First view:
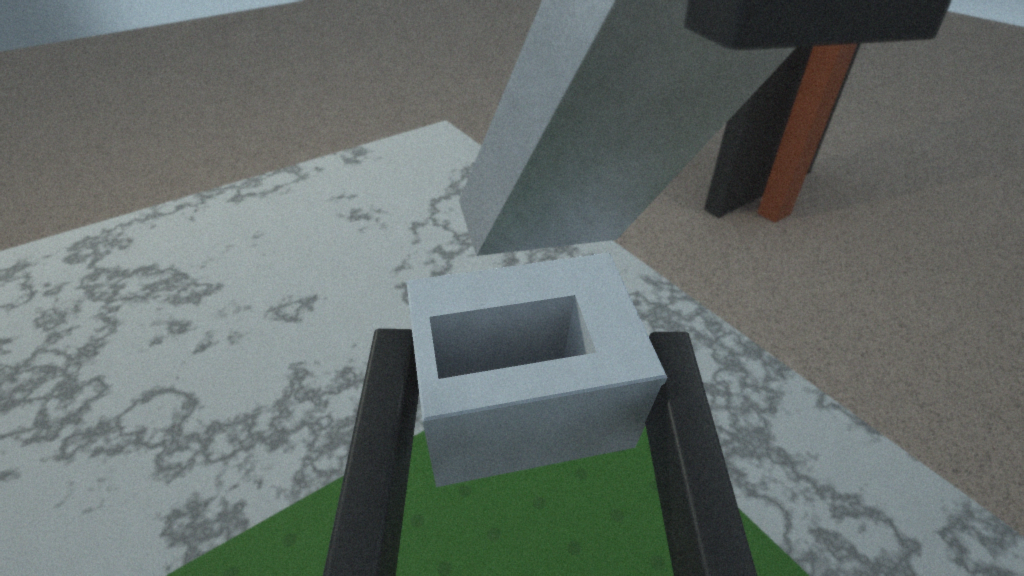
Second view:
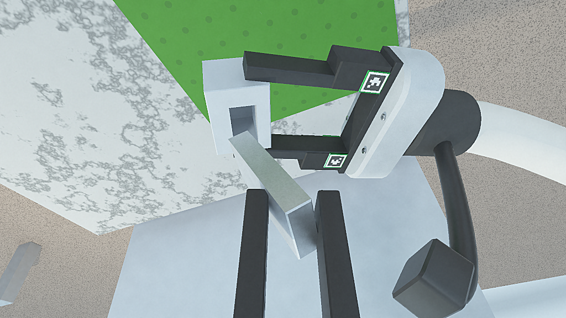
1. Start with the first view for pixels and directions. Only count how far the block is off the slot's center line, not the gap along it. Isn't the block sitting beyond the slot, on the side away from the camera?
Yes
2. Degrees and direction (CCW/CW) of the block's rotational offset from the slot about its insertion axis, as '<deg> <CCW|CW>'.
9 CCW
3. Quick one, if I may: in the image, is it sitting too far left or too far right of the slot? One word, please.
right
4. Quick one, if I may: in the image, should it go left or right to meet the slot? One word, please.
left
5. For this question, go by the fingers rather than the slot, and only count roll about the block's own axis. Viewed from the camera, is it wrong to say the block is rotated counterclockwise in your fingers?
No
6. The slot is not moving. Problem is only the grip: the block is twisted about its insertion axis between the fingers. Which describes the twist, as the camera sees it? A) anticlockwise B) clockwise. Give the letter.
A
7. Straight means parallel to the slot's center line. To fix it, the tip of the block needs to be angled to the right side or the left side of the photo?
It needs to be angled to the right side.
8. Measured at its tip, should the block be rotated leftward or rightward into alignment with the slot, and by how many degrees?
Rightward, 18°
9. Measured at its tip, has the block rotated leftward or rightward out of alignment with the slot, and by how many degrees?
Leftward, 18°
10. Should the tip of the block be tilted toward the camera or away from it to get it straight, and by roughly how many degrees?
Toward the camera, 12°
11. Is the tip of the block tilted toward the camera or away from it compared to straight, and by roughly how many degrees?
Away from the camera, 12°
